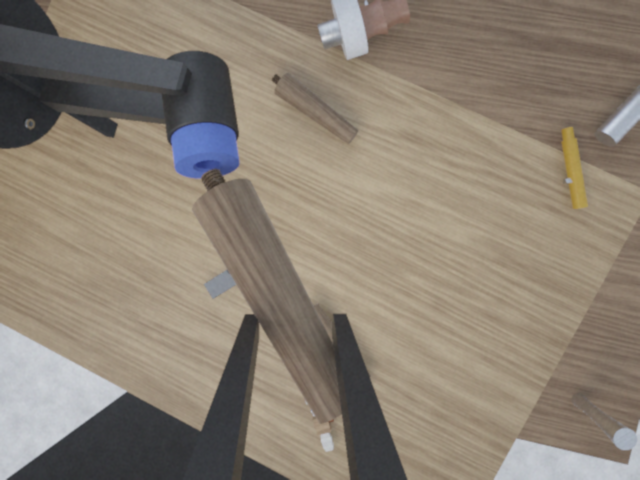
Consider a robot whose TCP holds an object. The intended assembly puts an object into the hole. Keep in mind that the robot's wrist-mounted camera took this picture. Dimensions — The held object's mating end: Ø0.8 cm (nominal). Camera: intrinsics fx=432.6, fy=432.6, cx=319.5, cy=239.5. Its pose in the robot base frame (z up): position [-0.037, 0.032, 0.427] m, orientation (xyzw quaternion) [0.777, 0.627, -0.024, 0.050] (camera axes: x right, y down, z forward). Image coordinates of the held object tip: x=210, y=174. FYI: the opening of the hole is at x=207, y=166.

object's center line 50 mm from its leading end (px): x=274, y=290
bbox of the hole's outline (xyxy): [195, 161, 219, 171]
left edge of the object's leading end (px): x=200, y=178
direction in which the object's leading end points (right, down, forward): [-0.50, -0.85, 0.17]
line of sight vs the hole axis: 66 degrees
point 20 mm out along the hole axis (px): x=215, y=217
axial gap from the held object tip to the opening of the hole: 2.3 mm
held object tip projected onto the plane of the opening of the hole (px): x=209, y=168
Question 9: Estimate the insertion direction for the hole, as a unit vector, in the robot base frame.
[-0.97, 0.00, -0.24]
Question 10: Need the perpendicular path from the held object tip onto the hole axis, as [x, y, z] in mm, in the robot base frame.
[-0.5, 0.4, 2.2]
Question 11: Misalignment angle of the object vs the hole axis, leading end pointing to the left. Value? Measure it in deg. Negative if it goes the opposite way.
19
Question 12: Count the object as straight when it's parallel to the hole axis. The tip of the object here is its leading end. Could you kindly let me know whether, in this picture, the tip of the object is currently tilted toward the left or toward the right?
The tip is tilted toward the left.
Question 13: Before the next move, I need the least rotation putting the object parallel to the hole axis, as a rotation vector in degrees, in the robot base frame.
[4, -4, -18]
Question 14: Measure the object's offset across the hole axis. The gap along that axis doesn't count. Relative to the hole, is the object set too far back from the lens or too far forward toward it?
Too far back from the lens, 2.2 mm.
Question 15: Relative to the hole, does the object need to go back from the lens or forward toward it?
Forward toward the lens, 2.2 mm.
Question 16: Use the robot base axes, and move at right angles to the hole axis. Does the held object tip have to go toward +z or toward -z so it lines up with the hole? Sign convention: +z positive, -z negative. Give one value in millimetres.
2.2
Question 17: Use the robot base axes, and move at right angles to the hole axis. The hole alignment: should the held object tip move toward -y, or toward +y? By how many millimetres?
+y, 0.4 mm
